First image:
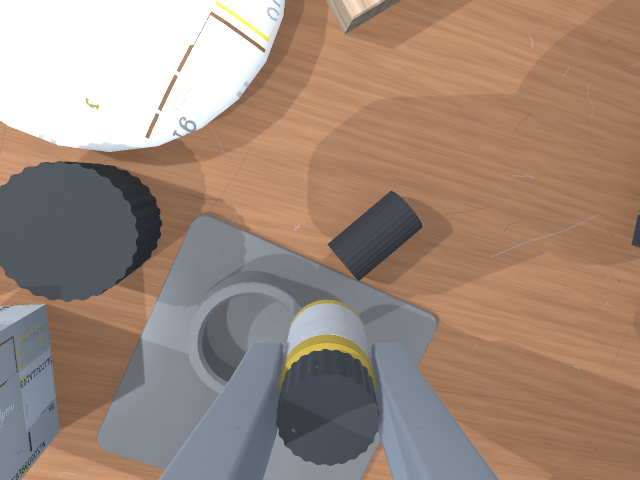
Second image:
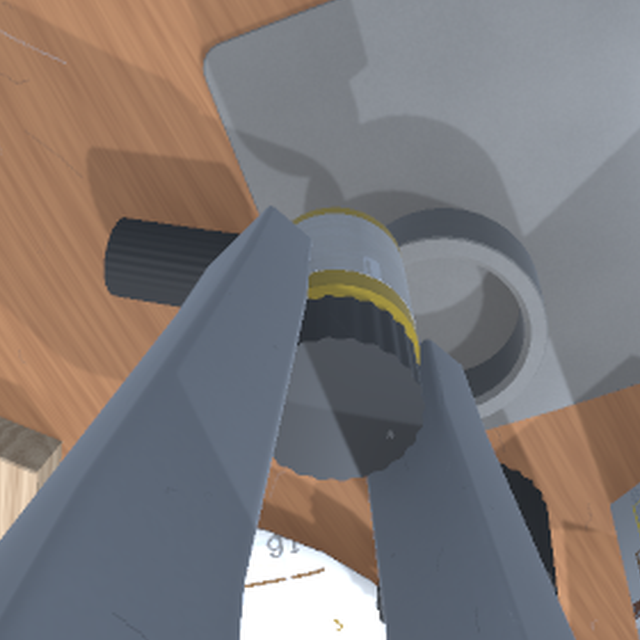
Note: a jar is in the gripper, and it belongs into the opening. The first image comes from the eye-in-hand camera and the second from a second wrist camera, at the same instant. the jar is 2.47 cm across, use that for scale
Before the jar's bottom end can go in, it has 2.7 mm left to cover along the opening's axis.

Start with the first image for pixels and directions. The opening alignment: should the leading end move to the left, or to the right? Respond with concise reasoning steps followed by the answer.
Leading end at (327, 333), opening at (251, 343)
Gap along the axis ≈ 2.7 mm
Pushed straight in, it lands at (326, 330)
Its miss has a component of 76.0 px to the right
Scale that way ≈ 3.02 px/mm
Offset = 76.0 / 3.02 = 25.2 mm
=> Left
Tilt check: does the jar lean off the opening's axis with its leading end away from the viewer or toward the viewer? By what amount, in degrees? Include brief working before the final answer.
If it were straight, the jar would be seen about 22° from end-on
It's seen about 24° from end-on
Its back end leans 24 - 22 = 2° away from the viewer, so its leading end points toward the viewer
=> Toward, 2°
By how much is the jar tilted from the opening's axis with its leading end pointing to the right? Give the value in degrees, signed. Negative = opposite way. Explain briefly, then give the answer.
Leading end at (327, 333)
30 mm back along its center line: (327, 380)
If it were straight, that would be at (342, 372)
The difference has a component of 16.2 px to the left
At about 3.77 px/mm, that's 16.2 / 3.77 = 4.3 mm
Its back end leans asin(4.3 / 30) = 8° that way, so its leading end points to the right
=> 8
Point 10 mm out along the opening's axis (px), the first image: (250, 355)
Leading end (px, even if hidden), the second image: (335, 265)
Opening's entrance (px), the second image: (441, 337)
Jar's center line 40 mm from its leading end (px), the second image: (335, 383)
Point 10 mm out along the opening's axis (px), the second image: (440, 361)
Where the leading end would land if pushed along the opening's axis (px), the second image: (337, 260)
